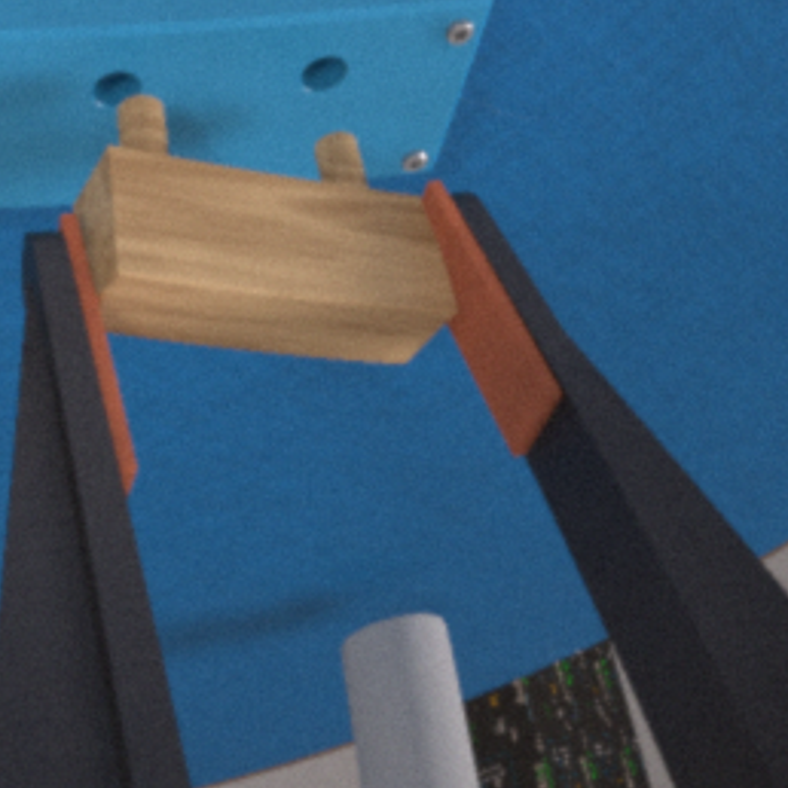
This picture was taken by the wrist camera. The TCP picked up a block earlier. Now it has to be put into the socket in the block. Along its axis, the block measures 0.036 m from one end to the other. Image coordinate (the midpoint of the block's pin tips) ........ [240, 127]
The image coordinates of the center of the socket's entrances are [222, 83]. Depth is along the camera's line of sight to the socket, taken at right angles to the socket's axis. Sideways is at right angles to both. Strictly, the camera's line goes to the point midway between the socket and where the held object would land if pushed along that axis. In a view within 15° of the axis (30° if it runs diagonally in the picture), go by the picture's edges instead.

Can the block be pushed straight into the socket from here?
No. Tilt the block's back end 3° to the right, pivoting on its leading end. Turn it 17° anticlockwise, as seen from its back end. Shift the block 0.9 mm to the left and 2.4 mm toward the viewer. Then guide it straight in.
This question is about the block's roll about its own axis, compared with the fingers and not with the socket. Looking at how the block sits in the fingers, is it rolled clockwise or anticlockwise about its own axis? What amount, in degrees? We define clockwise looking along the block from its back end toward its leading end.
clockwise, 12°
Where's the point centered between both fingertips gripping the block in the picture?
[251, 230]
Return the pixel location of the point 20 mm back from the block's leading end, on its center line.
[259, 231]
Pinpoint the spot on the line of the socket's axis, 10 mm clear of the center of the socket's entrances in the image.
[235, 130]
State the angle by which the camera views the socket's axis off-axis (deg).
48°
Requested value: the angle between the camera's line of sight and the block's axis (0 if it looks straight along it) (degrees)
49°
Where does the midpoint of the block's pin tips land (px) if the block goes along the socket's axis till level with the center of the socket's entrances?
[230, 91]
